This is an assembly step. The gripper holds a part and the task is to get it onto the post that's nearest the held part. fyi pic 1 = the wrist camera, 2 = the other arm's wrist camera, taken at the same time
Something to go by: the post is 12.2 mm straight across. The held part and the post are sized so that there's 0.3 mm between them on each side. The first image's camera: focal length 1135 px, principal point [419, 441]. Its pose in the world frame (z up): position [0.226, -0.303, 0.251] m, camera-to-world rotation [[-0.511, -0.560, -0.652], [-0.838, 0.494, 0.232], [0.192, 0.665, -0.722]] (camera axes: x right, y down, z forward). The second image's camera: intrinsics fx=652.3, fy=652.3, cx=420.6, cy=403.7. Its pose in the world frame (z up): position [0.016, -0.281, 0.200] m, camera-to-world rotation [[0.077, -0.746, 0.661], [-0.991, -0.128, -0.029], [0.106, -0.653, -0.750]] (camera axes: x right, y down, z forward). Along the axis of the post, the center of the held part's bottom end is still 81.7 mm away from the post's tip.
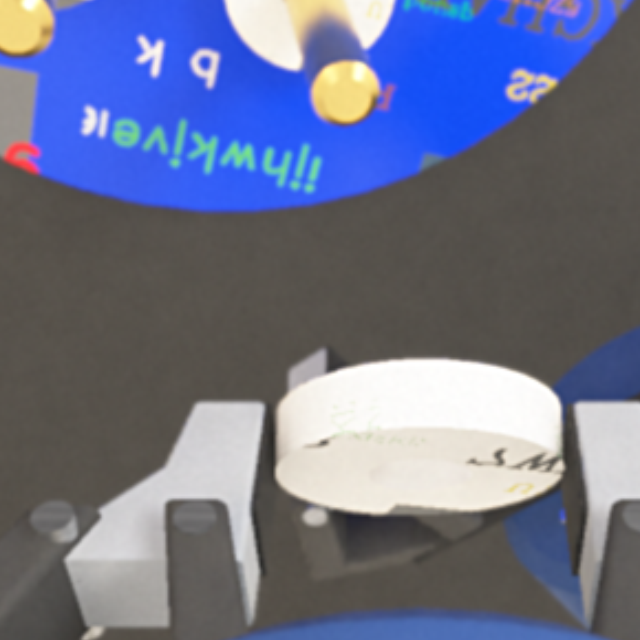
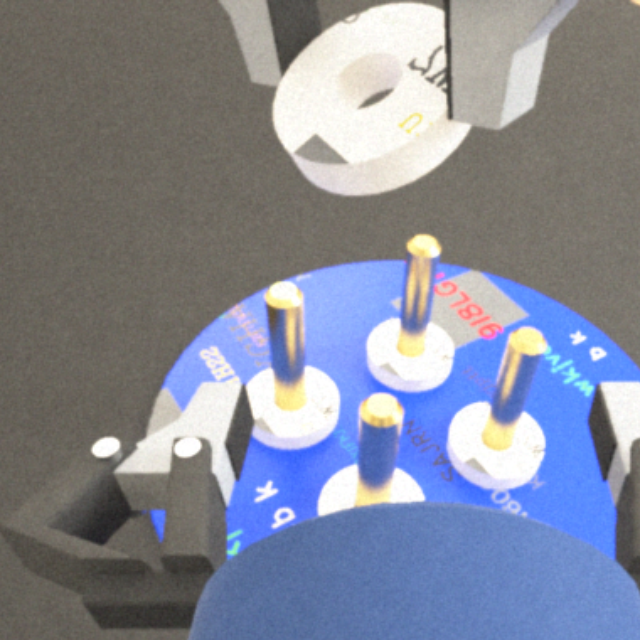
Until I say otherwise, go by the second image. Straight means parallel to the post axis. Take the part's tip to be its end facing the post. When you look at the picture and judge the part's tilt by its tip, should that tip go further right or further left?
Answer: The tip should go further left.
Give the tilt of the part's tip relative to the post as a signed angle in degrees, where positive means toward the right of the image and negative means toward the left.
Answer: +23.2°
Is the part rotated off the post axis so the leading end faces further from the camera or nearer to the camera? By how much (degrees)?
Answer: 18.7° further
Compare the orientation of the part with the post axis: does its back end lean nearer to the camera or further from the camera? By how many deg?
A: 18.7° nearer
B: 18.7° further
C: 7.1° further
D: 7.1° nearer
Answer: A
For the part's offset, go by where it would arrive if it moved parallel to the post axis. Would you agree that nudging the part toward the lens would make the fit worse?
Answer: Yes
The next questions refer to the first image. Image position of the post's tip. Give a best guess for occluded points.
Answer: [347, 99]
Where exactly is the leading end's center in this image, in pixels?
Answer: [418, 416]
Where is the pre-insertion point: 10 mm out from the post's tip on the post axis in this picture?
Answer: [356, 126]
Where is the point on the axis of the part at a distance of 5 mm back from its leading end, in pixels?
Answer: [419, 453]
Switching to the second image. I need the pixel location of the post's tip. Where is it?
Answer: [382, 405]
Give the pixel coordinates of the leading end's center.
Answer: [383, 115]
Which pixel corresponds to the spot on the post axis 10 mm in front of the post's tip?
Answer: [384, 380]
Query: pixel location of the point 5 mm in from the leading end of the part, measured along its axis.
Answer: [373, 93]
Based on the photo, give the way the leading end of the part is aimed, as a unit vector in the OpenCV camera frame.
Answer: [0.30, 0.38, 0.88]
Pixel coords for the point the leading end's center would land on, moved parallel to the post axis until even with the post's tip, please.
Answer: [364, 407]
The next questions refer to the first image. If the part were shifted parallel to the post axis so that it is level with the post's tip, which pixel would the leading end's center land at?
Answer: [331, 120]
